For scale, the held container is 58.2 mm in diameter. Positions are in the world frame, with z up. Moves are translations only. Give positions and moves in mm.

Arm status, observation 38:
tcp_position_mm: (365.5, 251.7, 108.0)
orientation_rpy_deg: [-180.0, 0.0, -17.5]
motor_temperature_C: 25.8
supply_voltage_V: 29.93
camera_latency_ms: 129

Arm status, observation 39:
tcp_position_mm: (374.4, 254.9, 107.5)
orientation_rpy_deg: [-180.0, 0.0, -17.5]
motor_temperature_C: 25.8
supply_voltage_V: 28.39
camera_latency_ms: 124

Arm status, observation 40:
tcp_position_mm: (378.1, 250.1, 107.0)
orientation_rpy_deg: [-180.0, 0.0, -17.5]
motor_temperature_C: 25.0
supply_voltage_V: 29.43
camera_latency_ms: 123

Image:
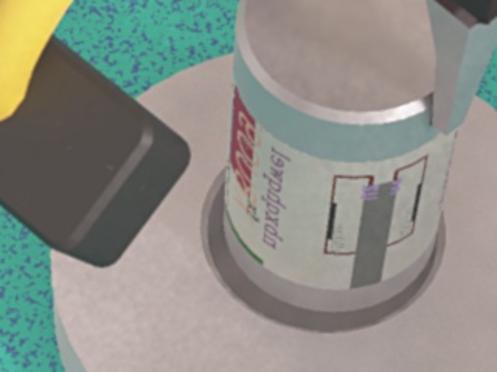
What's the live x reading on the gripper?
378.1 mm
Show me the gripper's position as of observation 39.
(374.4, 254.9, 107.5)
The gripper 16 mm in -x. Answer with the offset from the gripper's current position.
(-16.0, 0.0, 0.0)
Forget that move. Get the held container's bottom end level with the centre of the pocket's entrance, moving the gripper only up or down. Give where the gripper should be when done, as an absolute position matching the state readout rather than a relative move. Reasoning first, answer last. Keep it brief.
Now at (378.1, 250.1, 107.0)
Move by (0.0, 0.0, -3.3)
x: 378.1 + 0.0 = 378.1
y: 250.1 + 0.0 = 250.1
z: 107.0 - 3.3 = 103.7
Answer: (378.1, 250.1, 103.7)
